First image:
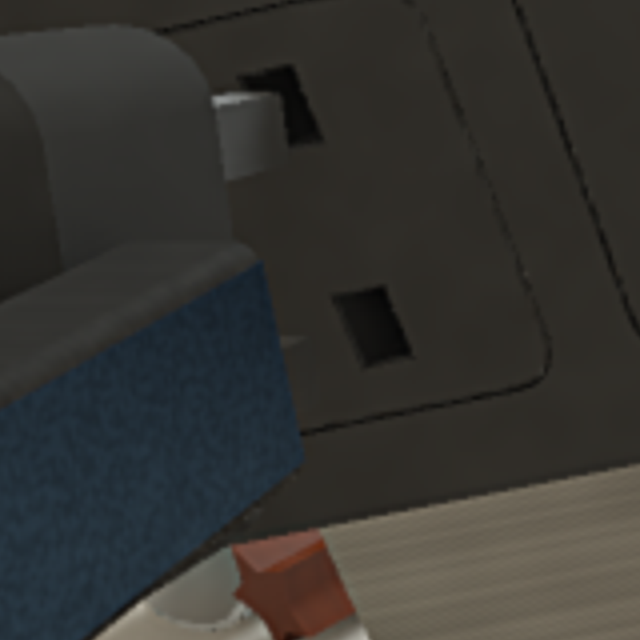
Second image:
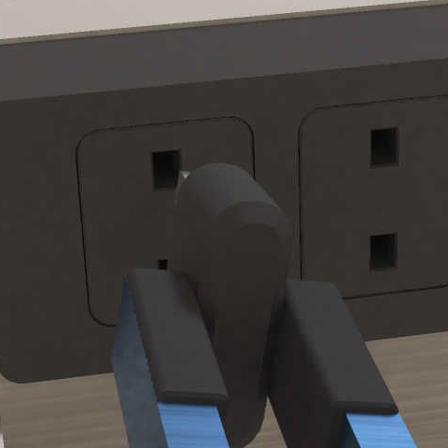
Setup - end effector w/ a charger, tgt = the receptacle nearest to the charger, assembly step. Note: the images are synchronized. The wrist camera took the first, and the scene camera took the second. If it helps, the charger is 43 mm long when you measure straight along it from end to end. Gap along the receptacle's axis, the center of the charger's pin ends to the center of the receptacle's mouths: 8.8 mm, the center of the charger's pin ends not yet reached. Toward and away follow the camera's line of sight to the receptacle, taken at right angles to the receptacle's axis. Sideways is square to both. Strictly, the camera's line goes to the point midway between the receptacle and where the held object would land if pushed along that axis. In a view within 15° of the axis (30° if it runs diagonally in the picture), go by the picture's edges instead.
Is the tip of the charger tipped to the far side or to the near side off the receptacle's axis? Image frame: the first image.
Far side
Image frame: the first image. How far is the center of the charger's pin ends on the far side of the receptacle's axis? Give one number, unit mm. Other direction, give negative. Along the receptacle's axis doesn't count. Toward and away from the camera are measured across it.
-0.3
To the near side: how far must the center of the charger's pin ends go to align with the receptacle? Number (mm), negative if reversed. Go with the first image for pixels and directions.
-0.3
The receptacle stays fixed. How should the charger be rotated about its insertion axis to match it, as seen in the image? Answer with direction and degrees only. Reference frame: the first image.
counterclockwise 12 degrees
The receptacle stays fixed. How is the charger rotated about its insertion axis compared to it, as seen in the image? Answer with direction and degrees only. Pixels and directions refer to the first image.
clockwise 12 degrees
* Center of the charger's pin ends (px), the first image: (281, 249)
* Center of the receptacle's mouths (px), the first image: (328, 221)
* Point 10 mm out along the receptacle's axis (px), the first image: (269, 254)
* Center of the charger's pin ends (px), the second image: (178, 245)
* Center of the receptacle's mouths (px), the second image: (169, 224)
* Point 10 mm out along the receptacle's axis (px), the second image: (177, 248)
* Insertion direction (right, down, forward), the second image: [-0.18, -0.42, 0.89]
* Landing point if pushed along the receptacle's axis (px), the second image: (171, 224)
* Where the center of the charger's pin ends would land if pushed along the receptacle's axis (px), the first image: (331, 220)
